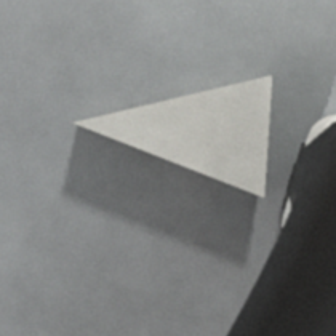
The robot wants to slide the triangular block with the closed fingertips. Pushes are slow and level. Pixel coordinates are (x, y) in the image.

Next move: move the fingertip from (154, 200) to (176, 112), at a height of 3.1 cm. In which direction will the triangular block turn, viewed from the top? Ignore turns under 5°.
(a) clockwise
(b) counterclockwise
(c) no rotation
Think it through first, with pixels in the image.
In the image, it goes mostly up.
The center of mass is at (201, 132).
The push's line passes left of the center of mass.
Pushing up, left of the center of mass, turns it clockwise.
Answer: a
